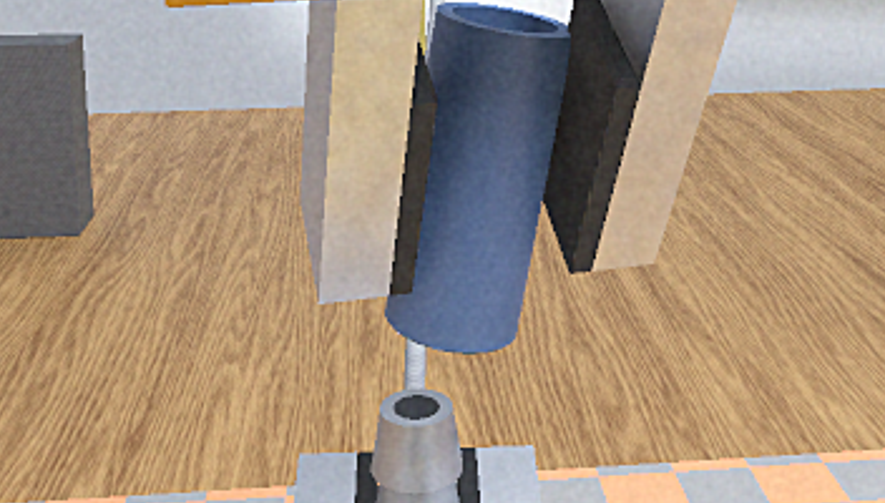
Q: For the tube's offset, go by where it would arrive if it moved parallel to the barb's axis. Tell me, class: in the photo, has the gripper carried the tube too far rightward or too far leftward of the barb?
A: It has carried it too far rightward.
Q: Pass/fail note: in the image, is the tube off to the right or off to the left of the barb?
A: Off to the right
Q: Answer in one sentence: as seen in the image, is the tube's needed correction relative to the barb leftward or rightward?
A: Its needed correction is leftward.
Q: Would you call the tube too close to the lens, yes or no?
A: Yes
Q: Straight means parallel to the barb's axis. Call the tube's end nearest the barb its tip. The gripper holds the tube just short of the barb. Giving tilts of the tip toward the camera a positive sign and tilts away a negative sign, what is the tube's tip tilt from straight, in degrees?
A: +2°
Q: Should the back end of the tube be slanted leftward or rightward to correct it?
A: It should be slanted leftward.
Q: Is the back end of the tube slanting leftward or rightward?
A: It slants rightward.
